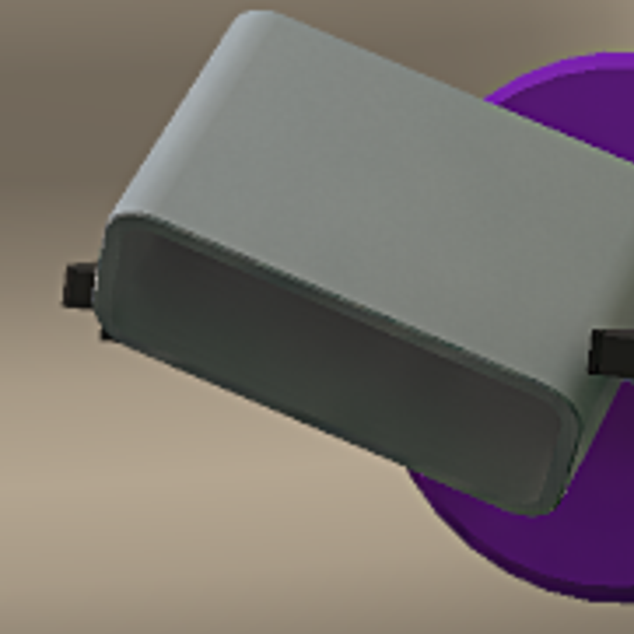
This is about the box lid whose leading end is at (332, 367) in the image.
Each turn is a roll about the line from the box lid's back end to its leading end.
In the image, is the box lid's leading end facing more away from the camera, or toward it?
toward
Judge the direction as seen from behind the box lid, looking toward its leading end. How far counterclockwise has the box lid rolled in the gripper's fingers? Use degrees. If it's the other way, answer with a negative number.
24.1
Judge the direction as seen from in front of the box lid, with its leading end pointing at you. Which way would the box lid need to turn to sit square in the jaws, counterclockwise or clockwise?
counterclockwise
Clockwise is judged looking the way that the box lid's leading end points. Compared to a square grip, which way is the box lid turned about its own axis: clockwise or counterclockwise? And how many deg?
24.1° counterclockwise
